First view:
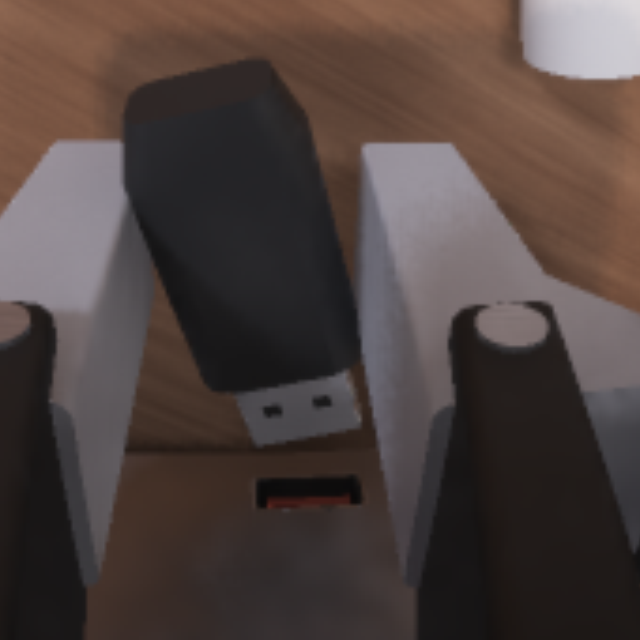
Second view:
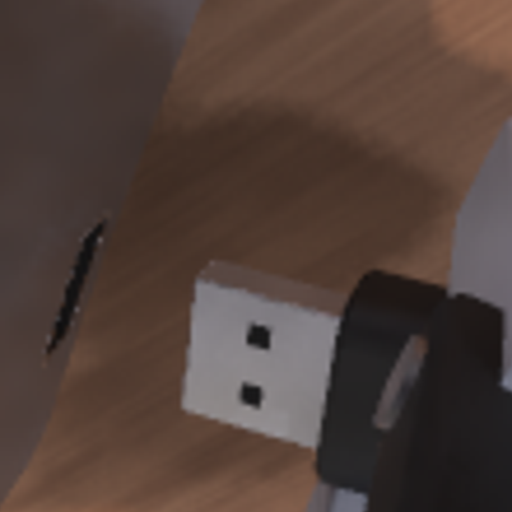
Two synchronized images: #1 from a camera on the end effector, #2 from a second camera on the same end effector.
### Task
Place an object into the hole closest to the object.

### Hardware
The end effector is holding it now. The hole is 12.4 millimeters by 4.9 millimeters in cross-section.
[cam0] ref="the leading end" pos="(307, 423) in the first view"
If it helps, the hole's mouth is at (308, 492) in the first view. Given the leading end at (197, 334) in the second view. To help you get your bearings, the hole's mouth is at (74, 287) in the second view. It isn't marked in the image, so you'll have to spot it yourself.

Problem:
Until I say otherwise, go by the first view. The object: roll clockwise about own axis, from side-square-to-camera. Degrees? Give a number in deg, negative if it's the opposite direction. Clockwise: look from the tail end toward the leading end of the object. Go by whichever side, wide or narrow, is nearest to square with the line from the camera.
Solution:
10
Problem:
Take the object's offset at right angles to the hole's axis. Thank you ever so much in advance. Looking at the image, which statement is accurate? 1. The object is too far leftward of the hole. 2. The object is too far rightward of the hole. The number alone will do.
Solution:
1
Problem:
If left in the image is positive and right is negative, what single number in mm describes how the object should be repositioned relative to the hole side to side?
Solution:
-0.6 mm
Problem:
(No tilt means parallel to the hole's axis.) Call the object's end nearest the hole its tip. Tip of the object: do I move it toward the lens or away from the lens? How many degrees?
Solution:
Toward the lens, 8°
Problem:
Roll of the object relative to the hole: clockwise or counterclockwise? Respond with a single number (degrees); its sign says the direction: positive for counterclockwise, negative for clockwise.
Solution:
-2
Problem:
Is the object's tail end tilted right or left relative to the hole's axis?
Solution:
Left
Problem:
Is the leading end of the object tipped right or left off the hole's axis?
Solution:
Right
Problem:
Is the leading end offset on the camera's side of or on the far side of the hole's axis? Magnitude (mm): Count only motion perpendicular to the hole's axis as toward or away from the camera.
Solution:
Far side, 1.1 mm
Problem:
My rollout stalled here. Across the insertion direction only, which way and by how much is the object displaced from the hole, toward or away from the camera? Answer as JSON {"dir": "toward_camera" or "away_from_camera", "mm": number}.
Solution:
{"dir": "away_from_camera", "mm": 1.1}
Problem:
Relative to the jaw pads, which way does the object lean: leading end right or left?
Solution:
Right
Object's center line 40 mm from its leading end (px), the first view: (208, 125)
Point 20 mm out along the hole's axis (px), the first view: (316, 365)
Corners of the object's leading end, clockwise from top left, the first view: (254, 418), (358, 399), (362, 428), (255, 447)
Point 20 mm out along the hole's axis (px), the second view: (300, 398)
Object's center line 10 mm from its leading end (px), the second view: (315, 368)
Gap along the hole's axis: 10.4 mm
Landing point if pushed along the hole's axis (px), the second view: (82, 276)
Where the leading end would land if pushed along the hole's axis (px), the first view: (303, 485)
